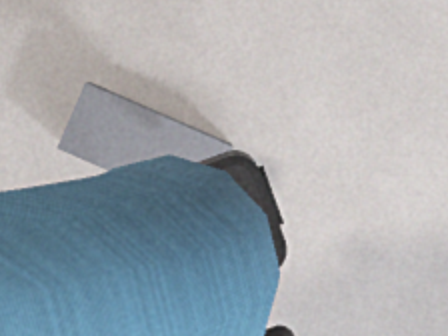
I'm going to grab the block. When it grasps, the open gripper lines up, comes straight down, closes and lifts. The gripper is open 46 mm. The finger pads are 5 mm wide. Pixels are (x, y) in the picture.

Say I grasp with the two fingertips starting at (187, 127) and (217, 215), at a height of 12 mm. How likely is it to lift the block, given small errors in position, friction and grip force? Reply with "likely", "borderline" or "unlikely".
unlikely
